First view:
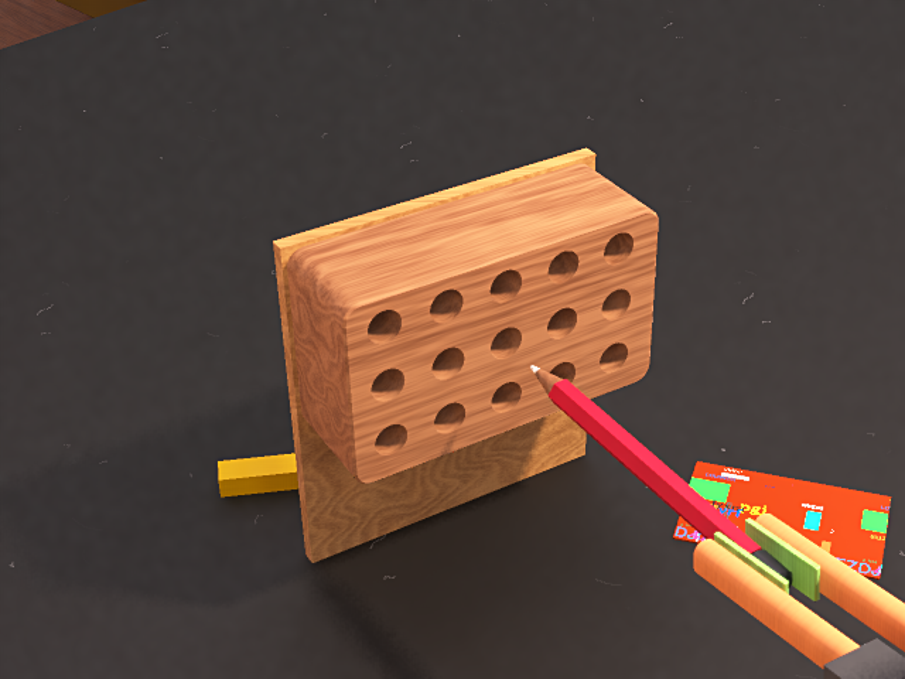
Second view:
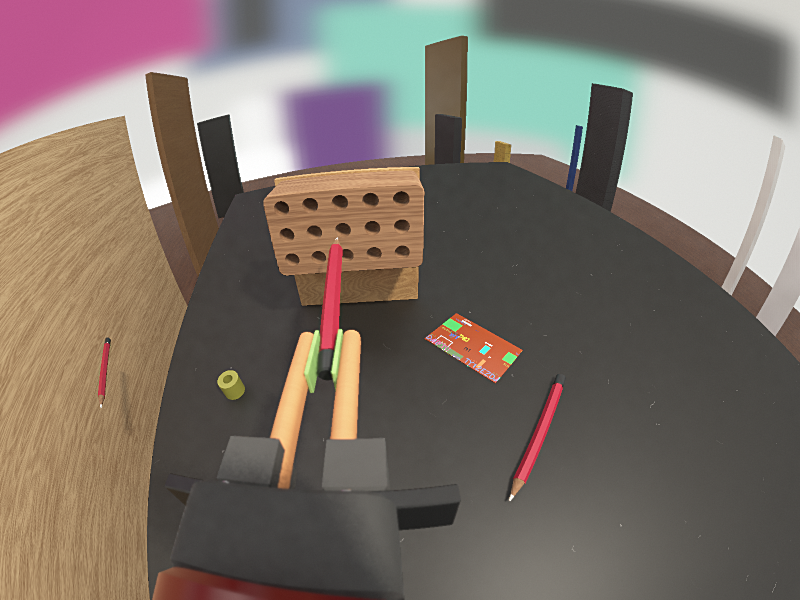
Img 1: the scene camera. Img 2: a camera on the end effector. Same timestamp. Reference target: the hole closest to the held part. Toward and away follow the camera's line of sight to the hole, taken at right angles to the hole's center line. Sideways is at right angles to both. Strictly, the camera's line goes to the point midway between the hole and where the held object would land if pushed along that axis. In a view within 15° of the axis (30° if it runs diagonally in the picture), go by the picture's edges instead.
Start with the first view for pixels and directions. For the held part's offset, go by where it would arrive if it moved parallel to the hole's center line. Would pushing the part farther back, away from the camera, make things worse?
No
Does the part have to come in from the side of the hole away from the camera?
No
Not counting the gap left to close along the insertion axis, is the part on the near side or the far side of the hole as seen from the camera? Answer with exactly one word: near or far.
near
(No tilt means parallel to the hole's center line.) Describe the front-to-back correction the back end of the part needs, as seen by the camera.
Leaning toward the camera
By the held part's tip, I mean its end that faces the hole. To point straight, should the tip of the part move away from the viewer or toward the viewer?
away
